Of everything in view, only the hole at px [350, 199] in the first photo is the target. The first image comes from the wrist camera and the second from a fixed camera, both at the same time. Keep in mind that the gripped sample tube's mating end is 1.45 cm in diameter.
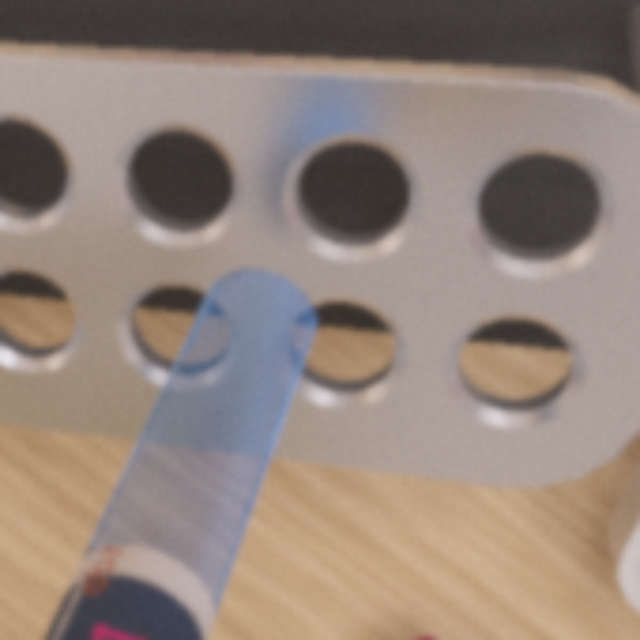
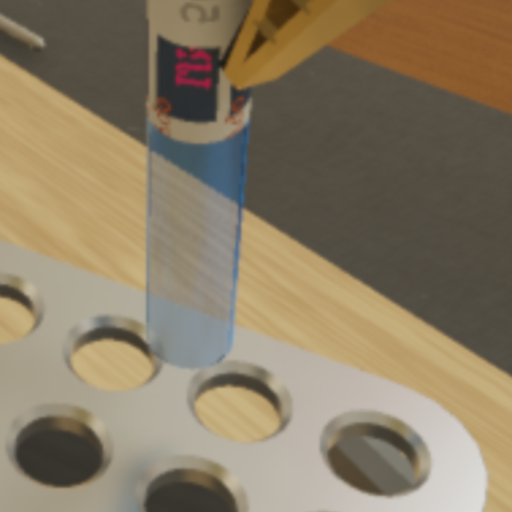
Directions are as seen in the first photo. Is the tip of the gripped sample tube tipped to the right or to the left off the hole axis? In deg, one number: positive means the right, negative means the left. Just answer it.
+2

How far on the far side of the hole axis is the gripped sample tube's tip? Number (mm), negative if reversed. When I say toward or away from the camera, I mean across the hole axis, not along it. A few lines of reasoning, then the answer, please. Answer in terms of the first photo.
The first photo: tip at [261, 313], hole at [350, 199]
The second photo: tip at [189, 338], hole at [239, 400]
Let g be the gap along the axis, d the offset away from the first photo's camera, and s the offset to the right in the first photo
s ≈ -6.4 mm
In the first photo it looks 16.7 mm out along the axis: 0.42 g + 0.91 d + 0.04 s = 16.7
In the second photo it looks 8.2 mm out along the axis: 0.66 g - 0.68 d - 0.31 s = 8.2
Solving: g = 19.4 mm, d = 9.7 mm
Final answer: +9.7

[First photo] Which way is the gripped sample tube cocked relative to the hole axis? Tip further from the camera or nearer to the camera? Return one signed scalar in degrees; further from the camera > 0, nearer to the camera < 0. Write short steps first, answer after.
Tip at [261, 313]
50 mm back along its center line: [149, 584]
If it were straight, that would be at [172, 555]
The difference has a component of 36.9 px further from the camera
At about 7.53 px/mm, that's 36.9 / 7.53 = 4.9 mm
Its back end leans asin(4.9 / 50) = 6° that way, so its tip points nearer to the camera
Final answer: -6

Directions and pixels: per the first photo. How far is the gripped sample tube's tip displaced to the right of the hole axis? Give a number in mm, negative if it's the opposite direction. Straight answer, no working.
-6.4

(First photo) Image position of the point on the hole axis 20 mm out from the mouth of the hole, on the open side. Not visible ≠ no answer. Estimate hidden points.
[331, 265]

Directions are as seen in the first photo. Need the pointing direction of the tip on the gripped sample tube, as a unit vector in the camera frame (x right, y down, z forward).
[0.32, -0.60, 0.73]

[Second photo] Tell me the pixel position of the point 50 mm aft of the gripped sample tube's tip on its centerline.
[197, 119]

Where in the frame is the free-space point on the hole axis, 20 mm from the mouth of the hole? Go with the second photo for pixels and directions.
[254, 323]

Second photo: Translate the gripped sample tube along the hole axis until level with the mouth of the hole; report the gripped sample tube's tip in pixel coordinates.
[177, 413]

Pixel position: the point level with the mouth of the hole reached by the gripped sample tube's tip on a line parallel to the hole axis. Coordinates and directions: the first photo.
[285, 247]
